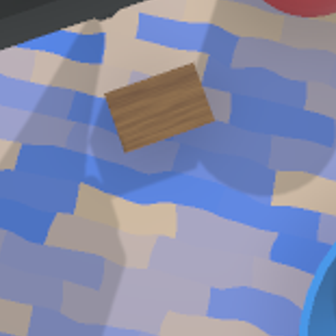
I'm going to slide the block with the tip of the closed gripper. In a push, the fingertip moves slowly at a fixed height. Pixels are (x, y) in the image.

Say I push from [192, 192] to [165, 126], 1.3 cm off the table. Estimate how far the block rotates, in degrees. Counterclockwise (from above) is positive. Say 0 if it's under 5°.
0
